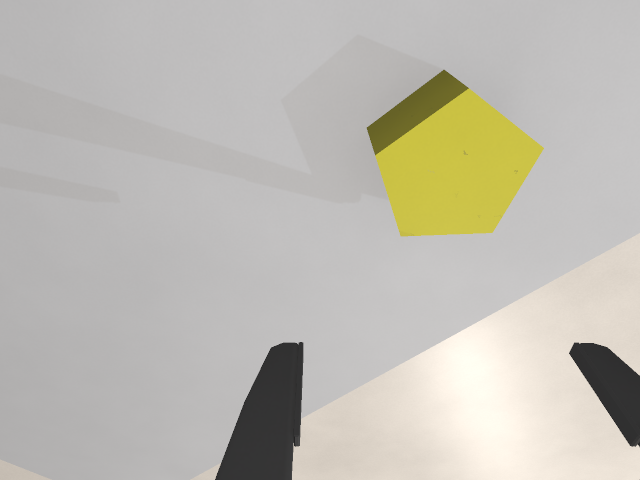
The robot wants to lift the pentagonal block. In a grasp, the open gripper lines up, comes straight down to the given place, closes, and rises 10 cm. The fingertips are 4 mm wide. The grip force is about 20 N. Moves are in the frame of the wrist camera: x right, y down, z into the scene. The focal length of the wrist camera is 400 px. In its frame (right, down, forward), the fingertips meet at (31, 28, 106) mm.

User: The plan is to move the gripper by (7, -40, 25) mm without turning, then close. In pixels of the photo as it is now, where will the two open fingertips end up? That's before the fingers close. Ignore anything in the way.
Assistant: (328, 204) and (544, 204)

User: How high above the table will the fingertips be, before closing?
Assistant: 11 mm

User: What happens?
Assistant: It's held firmly, and lifts cleanly.

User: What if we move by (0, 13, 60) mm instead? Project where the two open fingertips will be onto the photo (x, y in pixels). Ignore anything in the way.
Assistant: (309, 339) and (480, 339)
